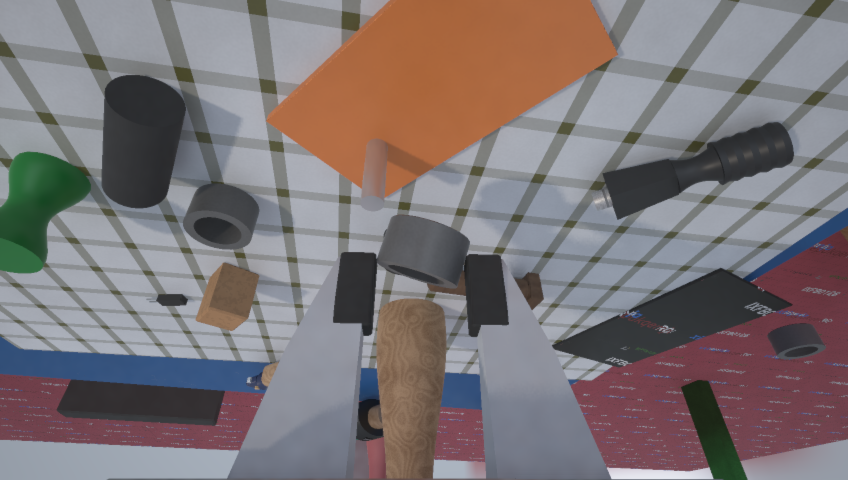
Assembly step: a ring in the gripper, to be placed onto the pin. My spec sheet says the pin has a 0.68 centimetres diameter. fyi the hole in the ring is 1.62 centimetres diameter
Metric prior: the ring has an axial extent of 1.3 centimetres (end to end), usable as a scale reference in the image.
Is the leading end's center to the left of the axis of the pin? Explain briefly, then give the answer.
Leading end at [430, 230], pin at [372, 203]
Gap along the axis ≈ 7.4 mm
Pushed straight on, it lands at [430, 210]
Its miss has a component of 58.1 px to the right
Scale that way ≈ 3.49 px/mm
Offset = 58.1 / 3.49 = 16.6 mm
So: No

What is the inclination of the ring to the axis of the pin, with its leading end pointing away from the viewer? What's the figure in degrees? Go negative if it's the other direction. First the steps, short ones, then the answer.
If it were straight, the ring would be seen about 52° from end-on
It's seen about 76° from end-on
Its back end leans 76 - 52 = 24° away from the viewer, so its leading end points toward the viewer
So: -24

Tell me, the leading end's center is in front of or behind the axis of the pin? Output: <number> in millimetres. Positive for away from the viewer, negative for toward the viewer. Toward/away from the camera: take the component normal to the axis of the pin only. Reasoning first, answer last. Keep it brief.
Leading end at [430, 230], pin at [372, 203]
Gap along the axis ≈ 7.4 mm
Pushed straight on, it lands at [430, 210]
Its miss has a component of 4.5 px away from the viewer
Scale that way ≈ 2.27 px/mm
Offset = 4.5 / 2.27 = 2.0 mm
So: 2.0
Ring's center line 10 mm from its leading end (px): [419, 264]
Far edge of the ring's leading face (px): [432, 240]
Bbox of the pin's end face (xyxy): [360, 195, 384, 211]
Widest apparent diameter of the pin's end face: 24 px
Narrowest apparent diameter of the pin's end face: 15 px
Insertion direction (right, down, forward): [0.00, -0.81, 0.59]
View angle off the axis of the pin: 49°
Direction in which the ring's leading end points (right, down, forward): [0.30, -0.93, 0.21]
